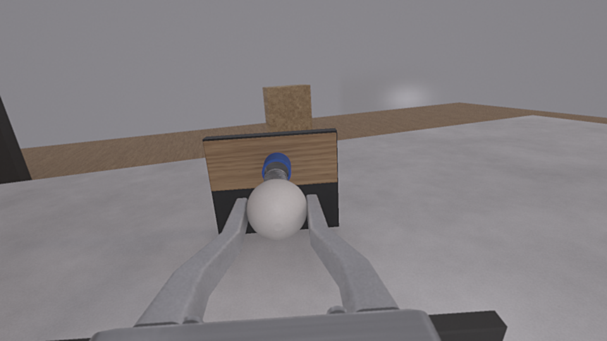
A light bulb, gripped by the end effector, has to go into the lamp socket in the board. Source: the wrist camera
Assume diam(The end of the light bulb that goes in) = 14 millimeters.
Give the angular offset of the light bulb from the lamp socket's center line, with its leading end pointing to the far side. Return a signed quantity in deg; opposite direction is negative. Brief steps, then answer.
If it were straight, the light bulb would be seen about 20° from end-on
It's seen about 27° from end-on
Its rear end leans 27 - 20 = 7° to the far side, so its leading end points to the near side
Answer: -7

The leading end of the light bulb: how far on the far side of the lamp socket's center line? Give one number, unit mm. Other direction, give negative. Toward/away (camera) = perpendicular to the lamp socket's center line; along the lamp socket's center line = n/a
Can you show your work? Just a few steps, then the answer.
Leading end at [275, 178], lamp socket at [276, 173]
Gap along the axis ≈ 7.5 mm
Pushed straight in, it lands at [276, 174]
Its miss has a component of 1.3 px to the far side
Scale that way ≈ 1.58 px/mm
Offset = 1.3 / 1.58 = 0.8 mm
Answer: 0.8

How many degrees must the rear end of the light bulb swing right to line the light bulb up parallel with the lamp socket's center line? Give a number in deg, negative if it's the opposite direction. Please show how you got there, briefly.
Leading end at [275, 178]
30 mm back along its center line: [277, 207]
If it were straight, that would be at [273, 200]
The difference has a component of 4.7 px right
At about 2.1 px/mm, that's 4.7 / 2.1 = 2.2 mm
Its rear end leans asin(2.2 / 30) = 4° that way, so its leading end points left
Answer: -4

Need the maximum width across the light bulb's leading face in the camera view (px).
24 px

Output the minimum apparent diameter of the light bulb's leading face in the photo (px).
21 px

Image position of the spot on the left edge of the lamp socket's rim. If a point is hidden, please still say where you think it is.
[264, 171]

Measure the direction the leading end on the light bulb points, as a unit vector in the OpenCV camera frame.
[-0.11, -0.44, 0.89]

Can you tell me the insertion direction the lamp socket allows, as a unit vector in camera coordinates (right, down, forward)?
[-0.05, -0.32, 0.95]
